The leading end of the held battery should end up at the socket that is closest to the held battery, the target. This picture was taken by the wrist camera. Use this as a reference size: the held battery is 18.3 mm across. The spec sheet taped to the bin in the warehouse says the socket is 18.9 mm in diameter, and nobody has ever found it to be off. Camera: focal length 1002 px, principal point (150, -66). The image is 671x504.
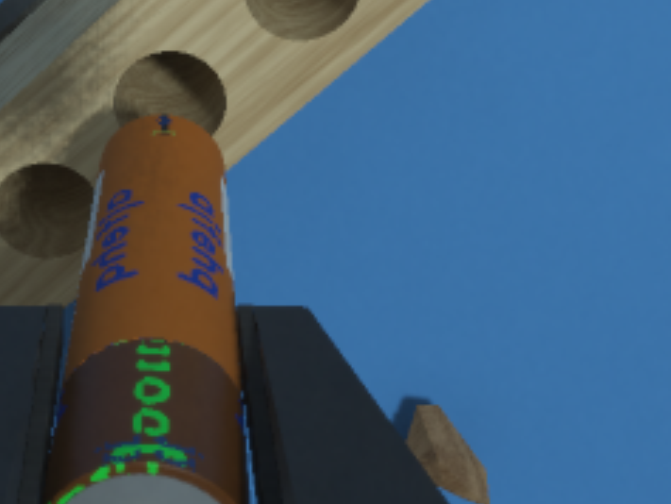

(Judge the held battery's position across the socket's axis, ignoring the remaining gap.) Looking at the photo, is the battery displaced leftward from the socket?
Yes
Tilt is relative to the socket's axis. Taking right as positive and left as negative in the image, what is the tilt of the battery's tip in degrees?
2°
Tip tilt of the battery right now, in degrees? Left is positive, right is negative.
-2°
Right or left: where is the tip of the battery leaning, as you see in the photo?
right
